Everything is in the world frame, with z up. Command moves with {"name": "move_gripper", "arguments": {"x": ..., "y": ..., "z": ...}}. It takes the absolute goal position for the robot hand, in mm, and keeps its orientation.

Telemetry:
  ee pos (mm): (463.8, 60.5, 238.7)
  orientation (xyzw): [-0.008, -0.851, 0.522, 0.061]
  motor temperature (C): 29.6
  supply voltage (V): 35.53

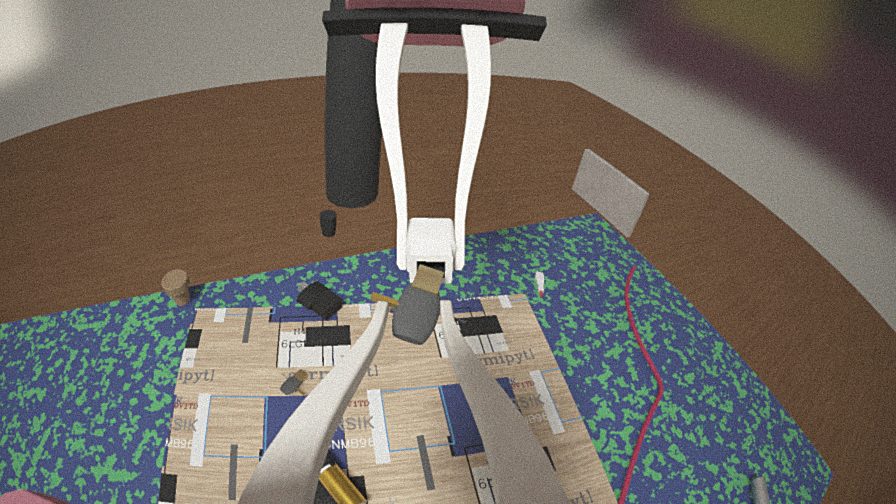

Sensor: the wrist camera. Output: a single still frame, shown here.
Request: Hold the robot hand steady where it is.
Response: {"name": "move_gripper", "arguments": {"x": 463.8, "y": 60.5, "z": 238.7}}
